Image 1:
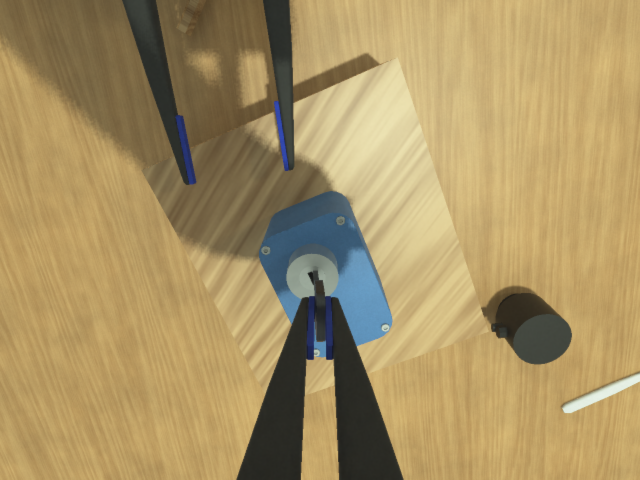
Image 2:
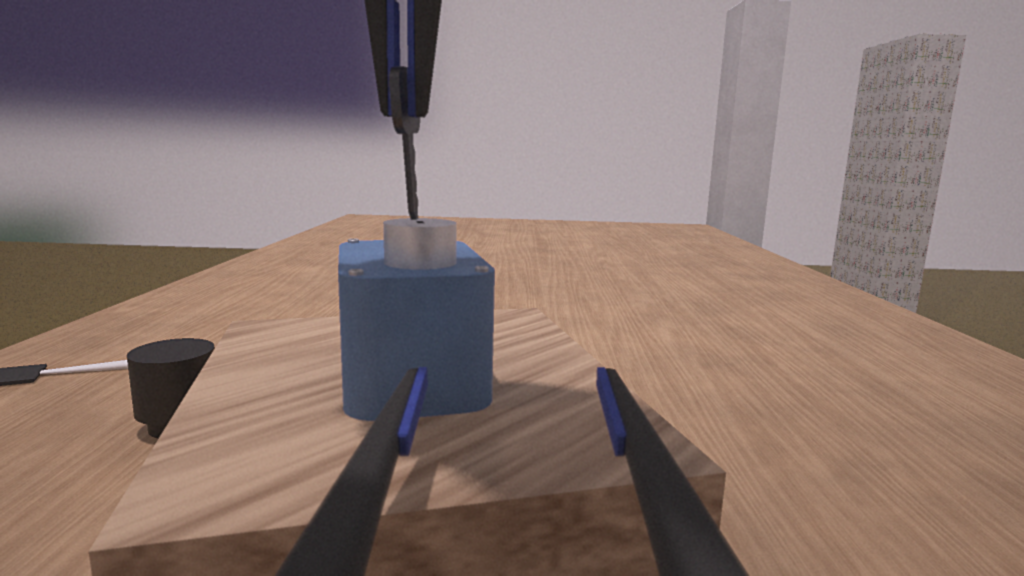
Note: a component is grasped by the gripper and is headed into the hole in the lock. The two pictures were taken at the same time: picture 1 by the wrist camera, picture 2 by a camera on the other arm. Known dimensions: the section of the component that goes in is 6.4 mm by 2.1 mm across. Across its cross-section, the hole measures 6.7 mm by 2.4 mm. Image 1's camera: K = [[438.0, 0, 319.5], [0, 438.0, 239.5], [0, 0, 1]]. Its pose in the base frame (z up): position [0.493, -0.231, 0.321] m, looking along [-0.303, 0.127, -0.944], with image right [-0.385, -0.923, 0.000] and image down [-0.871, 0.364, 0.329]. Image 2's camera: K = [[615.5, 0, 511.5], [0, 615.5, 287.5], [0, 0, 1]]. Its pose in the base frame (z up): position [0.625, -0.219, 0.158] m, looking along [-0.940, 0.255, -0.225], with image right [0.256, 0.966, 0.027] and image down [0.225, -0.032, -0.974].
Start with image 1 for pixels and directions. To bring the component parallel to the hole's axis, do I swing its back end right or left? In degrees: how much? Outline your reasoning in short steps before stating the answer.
Leading end at (315, 274)
30 mm back along its center line: (318, 301)
If it were straight, that would be at (314, 304)
The difference has a component of 4.0 px right
At about 2.49 px/mm, that's 4.0 / 2.49 = 1.6 mm
Its back end leans asin(1.6 / 30) = 3° that way, so its leading end points left
=> left, 3 deg

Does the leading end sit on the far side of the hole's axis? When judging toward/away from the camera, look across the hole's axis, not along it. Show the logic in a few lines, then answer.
Image 1: leading end at (315, 274), hole at (312, 278)
Image 2: leading end at (414, 219), hole at (420, 222)
Let g be the gap along the axis, d the offset away from image 1's camera, and s the offset to the right in image 1
s ≈ 1.2 mm
In image 1 it looks -1.6 mm out along the axis: 0.41 g + 0.91 d - 0.01 s = -1.6
In image 2 it looks 1.0 mm out along the axis: 0.99 g + 0.12 d + 0.04 s = 1.0
Solving: g = 1.2 mm, d = -2.3 mm
=> no

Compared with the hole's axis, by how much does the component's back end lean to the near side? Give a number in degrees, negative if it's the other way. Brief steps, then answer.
Leading end at (315, 274)
30 mm back along its center line: (318, 301)
If it were straight, that would be at (314, 304)
The difference has a component of 3.3 px to the near side
At about 2.23 px/mm, that's 3.3 / 2.23 = 1.5 mm
Its back end leans asin(1.5 / 30) = 3° that way, so its leading end points to the far side
=> 3

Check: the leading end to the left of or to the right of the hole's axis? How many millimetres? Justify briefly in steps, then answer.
Leading end at (315, 274), hole at (312, 278)
Gap along the axis ≈ 1.2 mm
Pushed straight in, it lands at (315, 273)
Its miss has a component of 2.6 px right
Scale that way ≈ 2.13 px/mm
Offset = 2.6 / 2.13 = 1.2 mm
=> right, 1.2 mm

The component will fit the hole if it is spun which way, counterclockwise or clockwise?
counterclockwise
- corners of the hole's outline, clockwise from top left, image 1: (307, 272), (312, 271), (317, 283), (312, 284)
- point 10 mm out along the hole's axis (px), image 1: (312, 287)
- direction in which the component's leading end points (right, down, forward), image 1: [-0.06, -0.28, 0.96]
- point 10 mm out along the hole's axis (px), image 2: (420, 192)
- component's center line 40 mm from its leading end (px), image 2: (404, 94)
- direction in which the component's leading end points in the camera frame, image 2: [0.03, 0.96, 0.26]
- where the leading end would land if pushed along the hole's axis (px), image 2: (414, 222)

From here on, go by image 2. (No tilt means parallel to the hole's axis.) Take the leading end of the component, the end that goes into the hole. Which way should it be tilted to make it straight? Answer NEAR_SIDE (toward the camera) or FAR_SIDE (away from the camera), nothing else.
NEAR_SIDE

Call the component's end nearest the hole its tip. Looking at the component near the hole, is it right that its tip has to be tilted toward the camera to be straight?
Yes

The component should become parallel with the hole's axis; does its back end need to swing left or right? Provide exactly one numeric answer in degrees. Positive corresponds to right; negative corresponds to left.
4

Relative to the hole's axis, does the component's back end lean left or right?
left
